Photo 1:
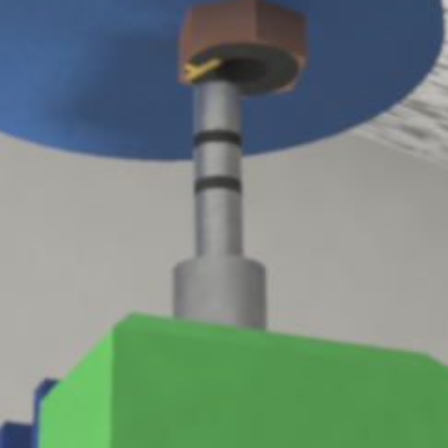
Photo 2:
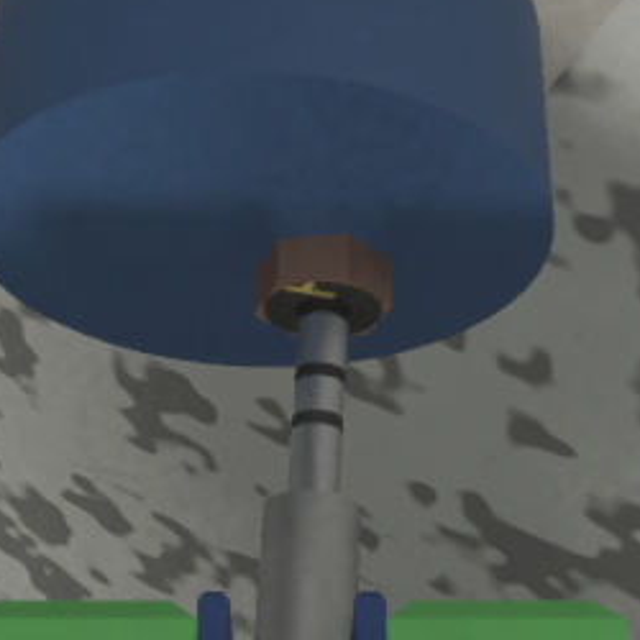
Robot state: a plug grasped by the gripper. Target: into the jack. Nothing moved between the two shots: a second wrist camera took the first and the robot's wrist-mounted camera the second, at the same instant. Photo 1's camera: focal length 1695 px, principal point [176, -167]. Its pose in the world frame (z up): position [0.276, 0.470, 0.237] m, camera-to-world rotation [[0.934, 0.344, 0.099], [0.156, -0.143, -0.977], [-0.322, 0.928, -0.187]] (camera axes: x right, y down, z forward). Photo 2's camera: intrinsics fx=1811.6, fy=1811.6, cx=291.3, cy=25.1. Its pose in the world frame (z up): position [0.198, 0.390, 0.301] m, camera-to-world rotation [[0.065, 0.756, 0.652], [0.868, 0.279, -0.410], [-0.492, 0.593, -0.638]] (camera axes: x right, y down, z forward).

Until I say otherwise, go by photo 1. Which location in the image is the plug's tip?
[216, 85]
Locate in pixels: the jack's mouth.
[242, 69]
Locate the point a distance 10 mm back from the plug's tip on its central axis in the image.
[218, 215]
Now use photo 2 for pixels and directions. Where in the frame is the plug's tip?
[323, 317]
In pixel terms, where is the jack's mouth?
[322, 310]
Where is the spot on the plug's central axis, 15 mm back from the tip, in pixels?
[311, 523]
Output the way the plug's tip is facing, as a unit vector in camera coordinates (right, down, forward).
[0.06, -0.82, 0.58]
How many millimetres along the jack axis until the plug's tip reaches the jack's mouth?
1.7 mm
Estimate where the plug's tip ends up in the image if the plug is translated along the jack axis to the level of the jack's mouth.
[323, 296]
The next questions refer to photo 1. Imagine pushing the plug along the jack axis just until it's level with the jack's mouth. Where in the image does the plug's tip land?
[216, 64]
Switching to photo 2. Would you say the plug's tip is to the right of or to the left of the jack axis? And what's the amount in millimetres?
Right, 0.1 mm
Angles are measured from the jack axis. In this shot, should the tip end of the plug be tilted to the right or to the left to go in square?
It should be tilted to the left.
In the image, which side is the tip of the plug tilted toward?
Right
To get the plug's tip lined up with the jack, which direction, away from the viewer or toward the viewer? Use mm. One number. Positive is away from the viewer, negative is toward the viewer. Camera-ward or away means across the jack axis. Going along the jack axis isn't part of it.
2.1
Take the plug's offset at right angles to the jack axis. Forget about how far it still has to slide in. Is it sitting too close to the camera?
Yes
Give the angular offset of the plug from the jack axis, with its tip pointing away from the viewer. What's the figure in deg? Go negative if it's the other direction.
-0.9
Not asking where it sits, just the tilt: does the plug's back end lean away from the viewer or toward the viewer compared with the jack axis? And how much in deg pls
Away, 0.9 degrees
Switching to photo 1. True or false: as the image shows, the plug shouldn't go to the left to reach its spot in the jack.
True
